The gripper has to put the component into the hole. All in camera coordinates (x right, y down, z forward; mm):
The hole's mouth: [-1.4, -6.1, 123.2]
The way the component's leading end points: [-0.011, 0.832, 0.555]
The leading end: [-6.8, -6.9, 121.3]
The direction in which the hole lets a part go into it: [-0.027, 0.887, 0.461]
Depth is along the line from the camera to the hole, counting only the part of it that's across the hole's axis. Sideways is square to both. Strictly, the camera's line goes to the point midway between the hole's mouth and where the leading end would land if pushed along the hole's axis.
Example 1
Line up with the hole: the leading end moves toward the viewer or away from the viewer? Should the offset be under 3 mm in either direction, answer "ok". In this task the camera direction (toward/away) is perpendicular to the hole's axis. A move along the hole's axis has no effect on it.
ok

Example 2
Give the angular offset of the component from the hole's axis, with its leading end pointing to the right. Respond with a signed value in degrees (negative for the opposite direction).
1

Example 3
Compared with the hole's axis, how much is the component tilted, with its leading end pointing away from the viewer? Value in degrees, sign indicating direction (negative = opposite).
6

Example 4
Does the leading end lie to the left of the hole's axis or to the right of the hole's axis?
left
